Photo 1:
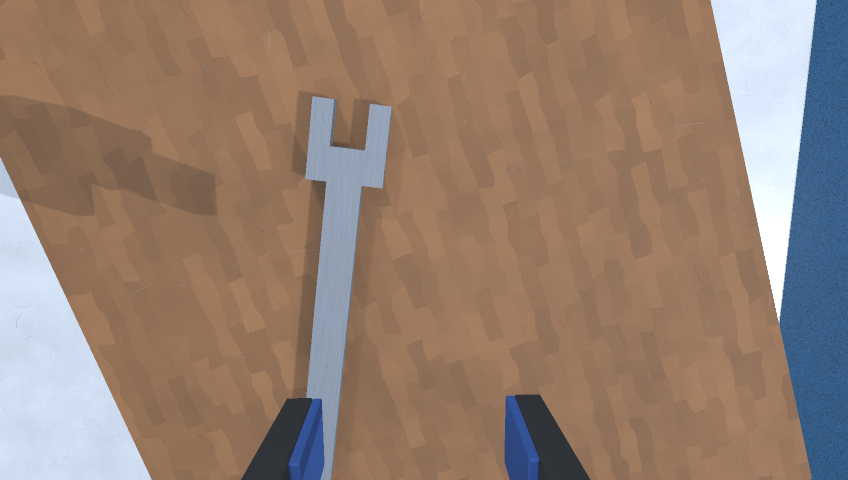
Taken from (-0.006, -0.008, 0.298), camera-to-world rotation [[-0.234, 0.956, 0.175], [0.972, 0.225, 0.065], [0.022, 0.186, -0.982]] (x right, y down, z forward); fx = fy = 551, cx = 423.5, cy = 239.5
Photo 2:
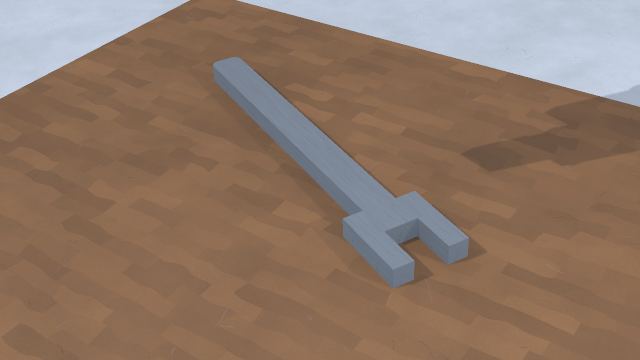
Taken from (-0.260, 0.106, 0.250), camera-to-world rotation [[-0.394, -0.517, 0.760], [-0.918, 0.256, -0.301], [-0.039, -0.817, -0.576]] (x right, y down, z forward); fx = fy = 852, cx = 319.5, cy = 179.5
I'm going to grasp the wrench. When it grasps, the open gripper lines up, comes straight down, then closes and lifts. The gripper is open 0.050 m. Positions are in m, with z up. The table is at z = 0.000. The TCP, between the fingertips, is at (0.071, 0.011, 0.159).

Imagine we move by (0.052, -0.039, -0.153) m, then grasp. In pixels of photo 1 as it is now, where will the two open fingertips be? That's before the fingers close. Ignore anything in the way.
(279, 356) and (368, 354)

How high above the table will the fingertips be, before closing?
0.005 m

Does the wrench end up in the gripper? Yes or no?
Yes

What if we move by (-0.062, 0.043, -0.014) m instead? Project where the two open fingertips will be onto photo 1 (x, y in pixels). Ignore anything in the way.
(523, 242) and (696, 240)

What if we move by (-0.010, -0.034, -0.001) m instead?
(206, 370) and (391, 367)

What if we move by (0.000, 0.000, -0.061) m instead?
(348, 347) and (478, 345)

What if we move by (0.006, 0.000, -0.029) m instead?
(333, 400) and (485, 398)
